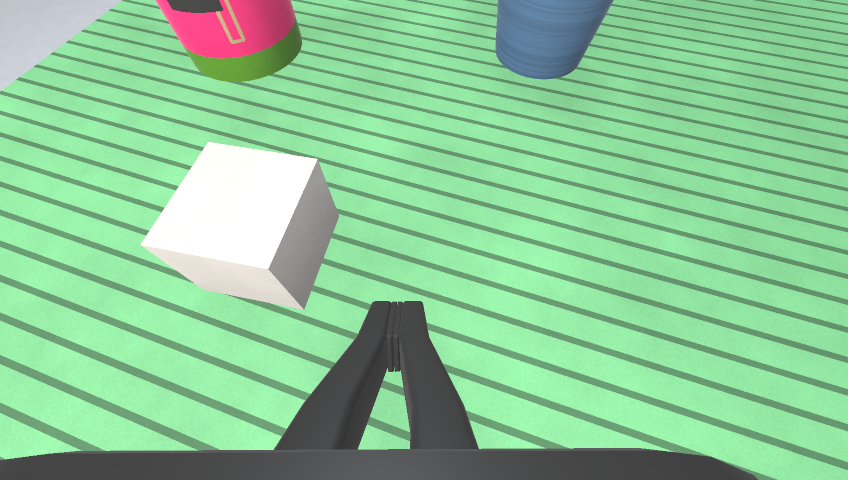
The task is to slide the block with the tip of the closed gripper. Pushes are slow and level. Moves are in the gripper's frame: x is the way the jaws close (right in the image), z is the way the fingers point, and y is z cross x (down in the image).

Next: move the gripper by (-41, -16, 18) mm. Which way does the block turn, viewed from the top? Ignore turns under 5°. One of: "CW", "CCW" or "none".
none

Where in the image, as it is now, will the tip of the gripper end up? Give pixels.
(298, 259)

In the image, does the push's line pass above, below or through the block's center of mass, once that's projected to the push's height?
Through it
